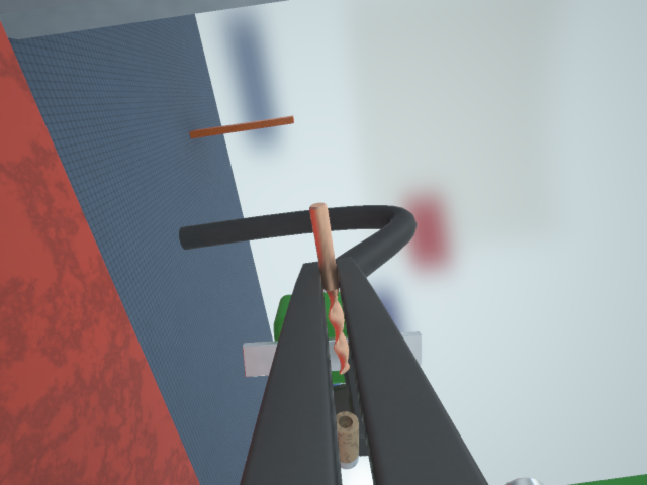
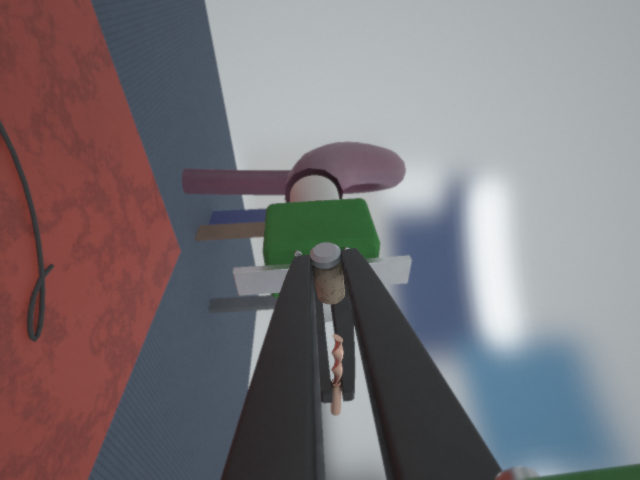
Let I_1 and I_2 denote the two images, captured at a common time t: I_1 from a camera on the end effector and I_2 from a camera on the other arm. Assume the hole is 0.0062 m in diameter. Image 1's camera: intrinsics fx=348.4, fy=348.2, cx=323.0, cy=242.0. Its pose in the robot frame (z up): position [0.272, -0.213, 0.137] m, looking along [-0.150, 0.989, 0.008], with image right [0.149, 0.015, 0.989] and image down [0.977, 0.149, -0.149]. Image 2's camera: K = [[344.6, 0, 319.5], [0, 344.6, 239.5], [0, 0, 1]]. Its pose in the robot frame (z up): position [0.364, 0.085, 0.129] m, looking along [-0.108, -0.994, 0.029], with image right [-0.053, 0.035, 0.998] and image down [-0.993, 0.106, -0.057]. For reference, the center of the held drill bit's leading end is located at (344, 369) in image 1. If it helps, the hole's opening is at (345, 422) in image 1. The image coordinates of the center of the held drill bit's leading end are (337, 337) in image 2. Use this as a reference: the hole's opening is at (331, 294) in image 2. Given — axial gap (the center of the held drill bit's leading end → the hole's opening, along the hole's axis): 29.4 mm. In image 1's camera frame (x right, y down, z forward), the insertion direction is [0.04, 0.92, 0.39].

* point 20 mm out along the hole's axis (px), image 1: (344, 387)
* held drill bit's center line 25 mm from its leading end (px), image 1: (336, 318)
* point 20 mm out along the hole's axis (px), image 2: (335, 325)
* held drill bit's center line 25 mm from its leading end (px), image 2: (336, 368)
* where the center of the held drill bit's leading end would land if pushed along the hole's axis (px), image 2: (331, 294)
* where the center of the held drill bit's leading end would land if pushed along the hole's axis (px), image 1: (345, 422)
